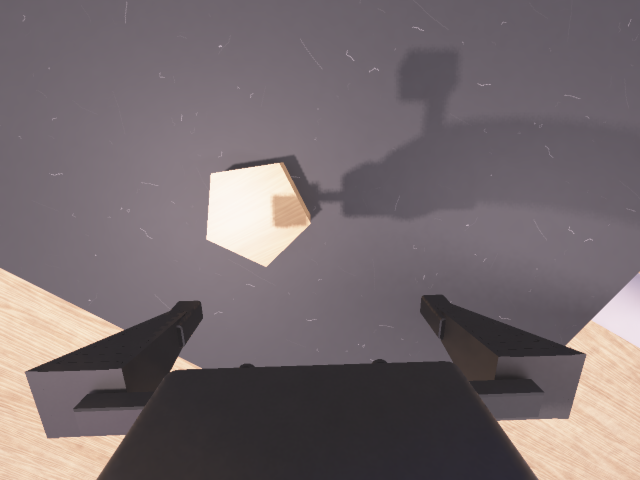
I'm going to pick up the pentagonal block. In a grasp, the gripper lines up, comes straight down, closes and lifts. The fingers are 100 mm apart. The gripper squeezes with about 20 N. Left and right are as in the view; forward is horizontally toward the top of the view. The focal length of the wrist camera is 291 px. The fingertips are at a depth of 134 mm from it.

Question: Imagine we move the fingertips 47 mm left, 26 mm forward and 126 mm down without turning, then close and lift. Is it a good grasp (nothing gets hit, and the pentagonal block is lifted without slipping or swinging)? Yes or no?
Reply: Yes

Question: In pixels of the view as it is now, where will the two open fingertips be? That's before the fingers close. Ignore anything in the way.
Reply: (195, 207) and (314, 206)
